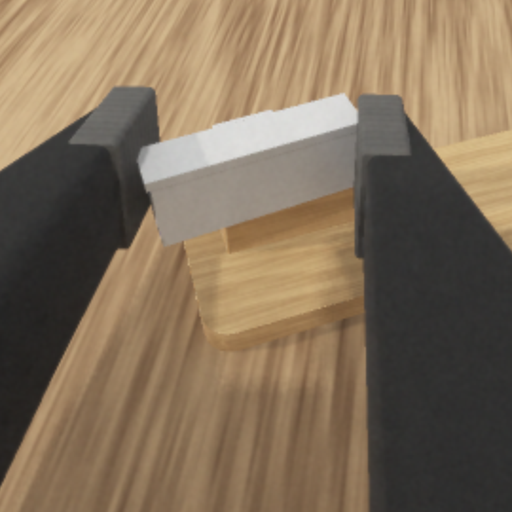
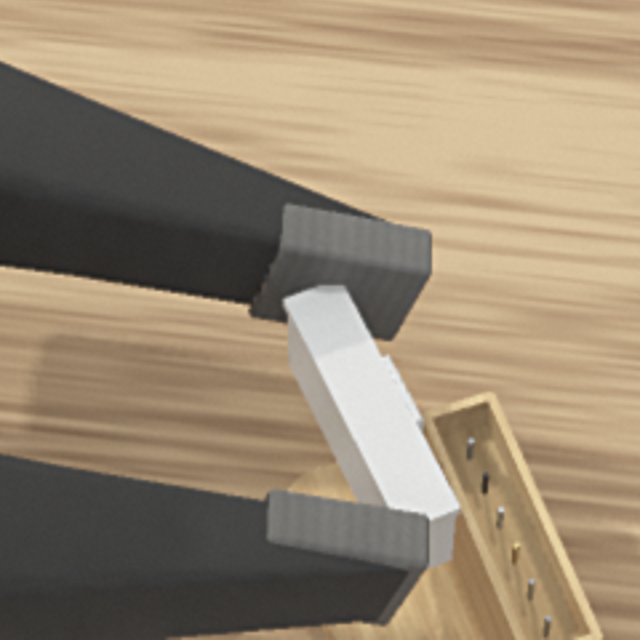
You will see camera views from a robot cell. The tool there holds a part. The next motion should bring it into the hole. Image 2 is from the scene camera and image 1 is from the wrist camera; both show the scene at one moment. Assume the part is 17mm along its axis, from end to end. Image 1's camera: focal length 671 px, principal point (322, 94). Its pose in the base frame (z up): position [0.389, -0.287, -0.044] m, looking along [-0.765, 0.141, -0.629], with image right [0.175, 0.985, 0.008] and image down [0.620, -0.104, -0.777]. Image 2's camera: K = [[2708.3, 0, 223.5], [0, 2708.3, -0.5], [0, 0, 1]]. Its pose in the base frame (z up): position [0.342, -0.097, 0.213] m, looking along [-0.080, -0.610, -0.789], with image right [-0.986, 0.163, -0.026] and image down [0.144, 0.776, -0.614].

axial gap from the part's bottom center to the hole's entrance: 2.1 mm
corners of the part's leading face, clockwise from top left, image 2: (288, 363), (339, 344), (451, 560), (397, 582)
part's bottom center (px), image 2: (367, 459)
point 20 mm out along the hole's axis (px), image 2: (517, 456)
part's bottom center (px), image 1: (257, 200)
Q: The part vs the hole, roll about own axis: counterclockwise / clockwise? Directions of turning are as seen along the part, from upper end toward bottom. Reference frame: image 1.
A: counterclockwise
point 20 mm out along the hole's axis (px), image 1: (305, 65)
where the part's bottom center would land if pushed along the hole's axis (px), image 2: (367, 466)
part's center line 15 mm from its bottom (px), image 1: (252, 144)
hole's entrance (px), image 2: (509, 522)
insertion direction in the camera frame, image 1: [-0.01, 0.78, 0.63]
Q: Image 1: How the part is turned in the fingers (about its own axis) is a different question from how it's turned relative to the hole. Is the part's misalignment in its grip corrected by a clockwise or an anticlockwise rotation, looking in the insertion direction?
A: Clockwise
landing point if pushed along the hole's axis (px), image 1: (257, 207)
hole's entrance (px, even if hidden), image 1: (306, 138)
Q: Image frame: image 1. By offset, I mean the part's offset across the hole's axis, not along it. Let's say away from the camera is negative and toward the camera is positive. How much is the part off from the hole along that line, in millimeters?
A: +19.6 mm
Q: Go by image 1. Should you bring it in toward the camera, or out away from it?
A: Out away from it
